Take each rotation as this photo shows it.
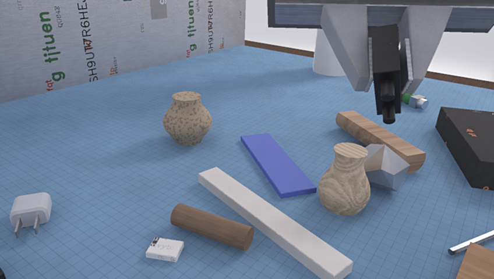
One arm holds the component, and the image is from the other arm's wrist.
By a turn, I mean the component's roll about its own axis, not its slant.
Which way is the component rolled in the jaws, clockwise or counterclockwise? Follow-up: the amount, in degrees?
17° counterclockwise
